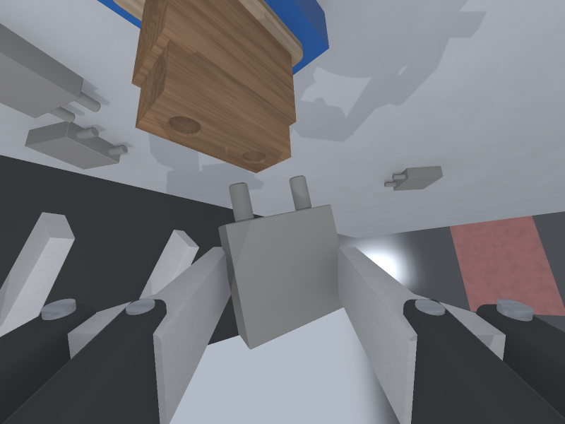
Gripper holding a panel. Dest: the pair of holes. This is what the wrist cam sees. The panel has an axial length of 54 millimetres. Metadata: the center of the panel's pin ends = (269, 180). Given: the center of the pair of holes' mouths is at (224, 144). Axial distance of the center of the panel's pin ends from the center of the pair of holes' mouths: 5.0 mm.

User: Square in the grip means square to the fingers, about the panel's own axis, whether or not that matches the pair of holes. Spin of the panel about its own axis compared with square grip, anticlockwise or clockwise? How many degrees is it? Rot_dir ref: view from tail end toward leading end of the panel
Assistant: 25.9° clockwise

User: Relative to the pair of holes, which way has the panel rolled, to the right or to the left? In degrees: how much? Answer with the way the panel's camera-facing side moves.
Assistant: 24.5° left

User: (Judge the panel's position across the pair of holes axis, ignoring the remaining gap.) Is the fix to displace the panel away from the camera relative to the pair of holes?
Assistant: No

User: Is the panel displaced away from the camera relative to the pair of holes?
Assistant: Yes

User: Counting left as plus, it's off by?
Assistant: -15.7 mm

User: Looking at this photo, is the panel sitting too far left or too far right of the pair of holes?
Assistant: It's sitting too far right.

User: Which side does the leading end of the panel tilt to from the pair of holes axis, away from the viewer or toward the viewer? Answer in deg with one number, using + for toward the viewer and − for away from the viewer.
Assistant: 11.2

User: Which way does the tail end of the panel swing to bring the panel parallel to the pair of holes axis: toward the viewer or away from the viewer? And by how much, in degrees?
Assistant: 11.2° toward
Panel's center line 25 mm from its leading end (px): (282, 243)
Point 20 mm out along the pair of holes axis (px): (222, 204)
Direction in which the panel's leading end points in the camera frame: [-0.20, -0.98, 0.06]
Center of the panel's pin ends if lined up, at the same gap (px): (223, 158)
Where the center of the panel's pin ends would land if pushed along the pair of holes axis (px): (268, 169)
